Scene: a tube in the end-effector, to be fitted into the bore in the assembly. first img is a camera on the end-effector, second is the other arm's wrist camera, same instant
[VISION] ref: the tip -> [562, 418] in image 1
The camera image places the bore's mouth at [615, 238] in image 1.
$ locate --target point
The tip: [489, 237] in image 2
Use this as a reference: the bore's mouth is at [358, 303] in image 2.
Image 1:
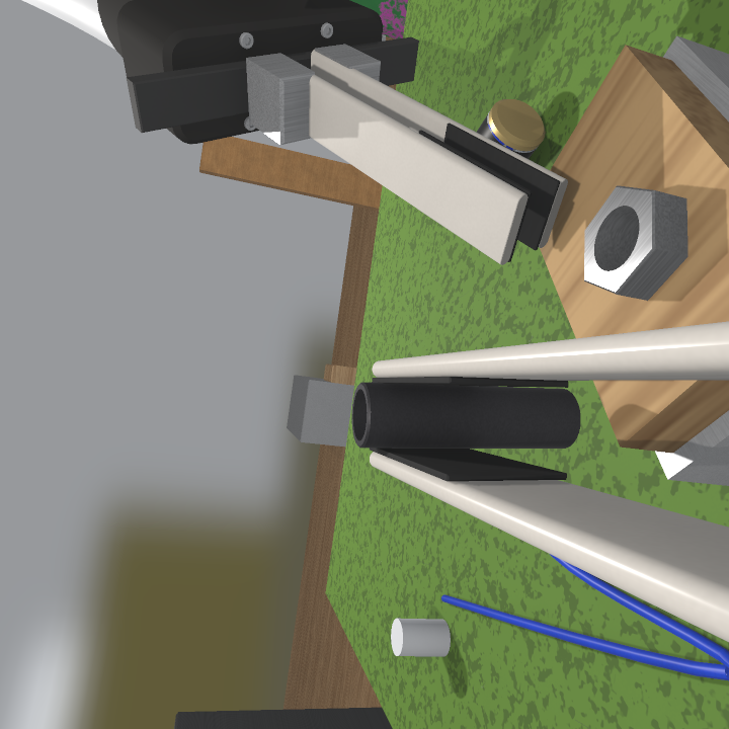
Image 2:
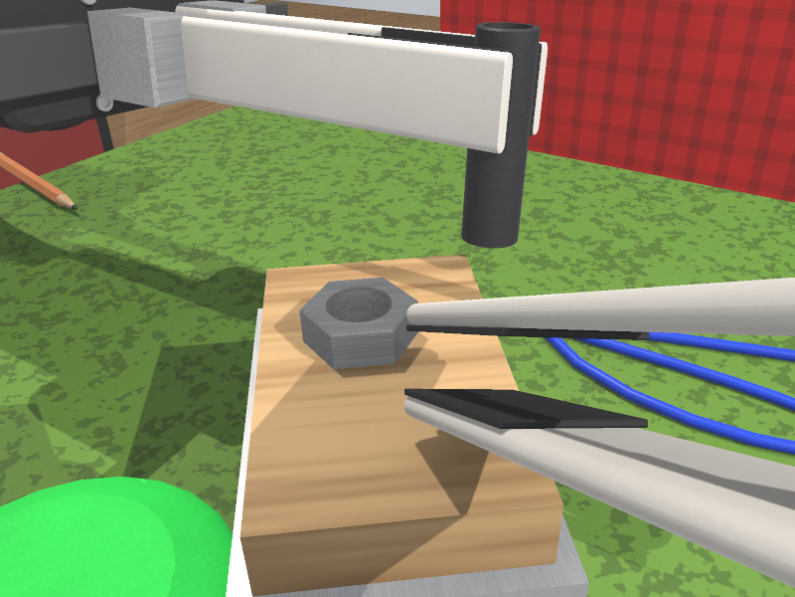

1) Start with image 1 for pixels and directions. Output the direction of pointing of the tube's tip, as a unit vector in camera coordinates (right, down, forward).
[0.96, 0.04, 0.27]
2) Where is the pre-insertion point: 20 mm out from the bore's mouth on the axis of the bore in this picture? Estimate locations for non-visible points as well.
[535, 220]
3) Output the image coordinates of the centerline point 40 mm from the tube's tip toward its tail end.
[399, 415]
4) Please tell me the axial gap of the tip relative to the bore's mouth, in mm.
1 mm
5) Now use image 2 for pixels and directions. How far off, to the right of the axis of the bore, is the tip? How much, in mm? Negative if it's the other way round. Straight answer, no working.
30
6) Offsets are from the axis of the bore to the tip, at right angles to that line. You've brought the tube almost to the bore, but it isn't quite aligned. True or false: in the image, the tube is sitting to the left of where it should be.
False
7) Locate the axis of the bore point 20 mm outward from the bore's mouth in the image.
[353, 218]
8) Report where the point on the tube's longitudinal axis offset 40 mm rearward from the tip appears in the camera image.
[504, 68]
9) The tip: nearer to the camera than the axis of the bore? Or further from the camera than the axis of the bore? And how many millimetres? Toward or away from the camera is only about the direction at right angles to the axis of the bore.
Further, 29 mm
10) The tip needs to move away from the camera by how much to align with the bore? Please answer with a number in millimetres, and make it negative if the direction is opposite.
-29
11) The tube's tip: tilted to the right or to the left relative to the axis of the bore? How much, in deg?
Left, 2.9 degrees
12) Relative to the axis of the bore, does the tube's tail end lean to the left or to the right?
Right
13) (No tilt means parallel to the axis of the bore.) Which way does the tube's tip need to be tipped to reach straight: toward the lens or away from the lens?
Away from the lens, by 4.6°.
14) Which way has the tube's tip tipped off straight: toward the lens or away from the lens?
Toward the lens, by 4.6°.
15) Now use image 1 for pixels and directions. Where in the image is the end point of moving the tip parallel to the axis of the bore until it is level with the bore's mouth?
[565, 418]
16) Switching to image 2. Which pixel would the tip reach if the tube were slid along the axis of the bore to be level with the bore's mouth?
[489, 240]
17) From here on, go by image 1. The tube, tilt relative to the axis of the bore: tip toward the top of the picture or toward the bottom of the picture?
Up
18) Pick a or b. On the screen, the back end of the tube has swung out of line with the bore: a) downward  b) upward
a
